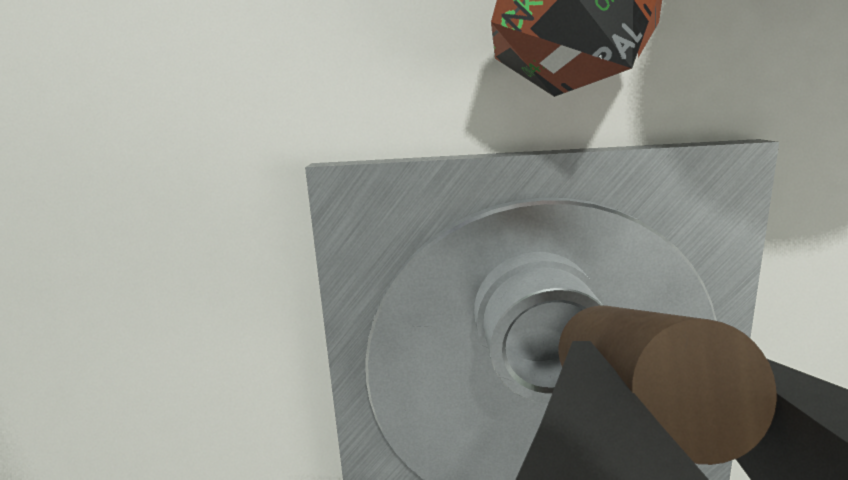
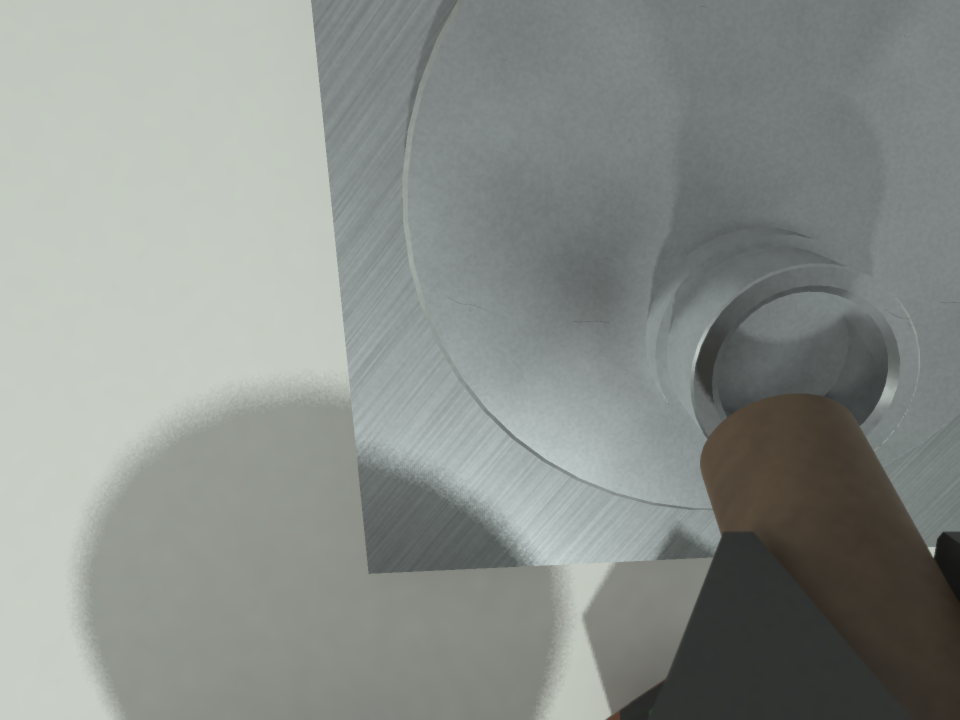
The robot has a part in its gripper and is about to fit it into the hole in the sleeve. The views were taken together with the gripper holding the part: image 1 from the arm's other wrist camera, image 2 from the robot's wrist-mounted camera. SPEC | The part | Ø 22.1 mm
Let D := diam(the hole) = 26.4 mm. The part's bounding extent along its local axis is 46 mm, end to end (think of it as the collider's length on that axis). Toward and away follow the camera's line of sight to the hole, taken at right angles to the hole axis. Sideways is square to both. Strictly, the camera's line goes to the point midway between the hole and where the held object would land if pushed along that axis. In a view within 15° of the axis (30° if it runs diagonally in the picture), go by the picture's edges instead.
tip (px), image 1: [603, 350]
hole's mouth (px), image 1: [554, 348]
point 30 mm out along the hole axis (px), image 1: [588, 415]
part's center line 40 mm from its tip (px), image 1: [685, 383]
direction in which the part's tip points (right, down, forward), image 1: [0.02, 0.08, 1.00]
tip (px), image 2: [779, 453]
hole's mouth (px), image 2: [805, 377]
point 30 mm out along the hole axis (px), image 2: [900, 452]
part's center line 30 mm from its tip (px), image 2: [859, 639]
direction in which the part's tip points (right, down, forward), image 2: [-0.02, -0.61, 0.79]
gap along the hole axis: 14 mm
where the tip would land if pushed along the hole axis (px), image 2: [748, 418]
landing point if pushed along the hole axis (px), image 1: [586, 325]
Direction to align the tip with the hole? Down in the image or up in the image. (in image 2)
up
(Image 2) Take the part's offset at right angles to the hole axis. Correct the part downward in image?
No
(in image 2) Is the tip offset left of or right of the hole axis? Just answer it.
left
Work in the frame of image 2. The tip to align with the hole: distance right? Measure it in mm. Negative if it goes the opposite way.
8
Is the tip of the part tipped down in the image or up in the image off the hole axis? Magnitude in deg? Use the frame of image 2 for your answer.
up, 21 degrees
